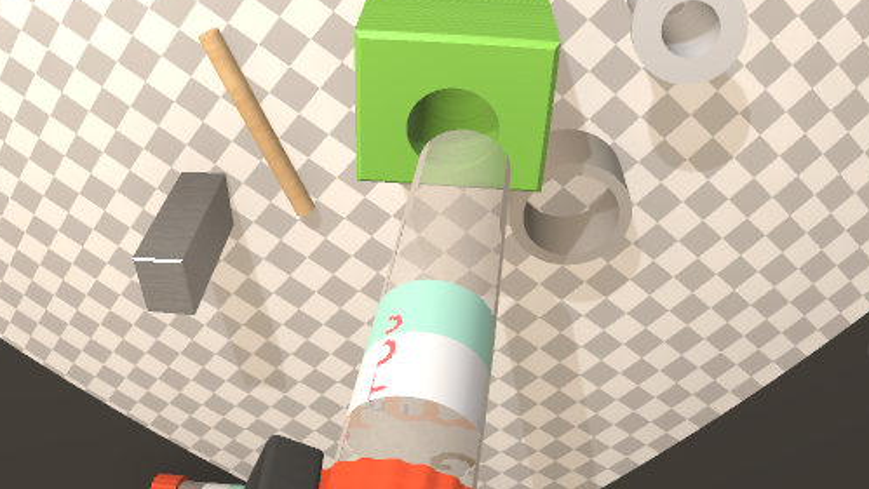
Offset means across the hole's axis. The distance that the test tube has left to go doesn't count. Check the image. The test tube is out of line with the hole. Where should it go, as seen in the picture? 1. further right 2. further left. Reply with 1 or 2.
2
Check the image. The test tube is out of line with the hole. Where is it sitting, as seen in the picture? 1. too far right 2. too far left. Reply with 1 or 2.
1
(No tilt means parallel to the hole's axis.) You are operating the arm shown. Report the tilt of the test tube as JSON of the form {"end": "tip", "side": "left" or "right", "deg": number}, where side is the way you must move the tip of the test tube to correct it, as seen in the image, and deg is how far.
{"end": "tip", "side": "left", "deg": 5}
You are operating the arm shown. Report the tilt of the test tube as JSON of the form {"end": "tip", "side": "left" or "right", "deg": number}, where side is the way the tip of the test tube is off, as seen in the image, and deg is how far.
{"end": "tip", "side": "right", "deg": 5}
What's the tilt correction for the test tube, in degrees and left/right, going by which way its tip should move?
5° left
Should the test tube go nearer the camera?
Yes
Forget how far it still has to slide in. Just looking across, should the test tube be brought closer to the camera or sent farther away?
closer
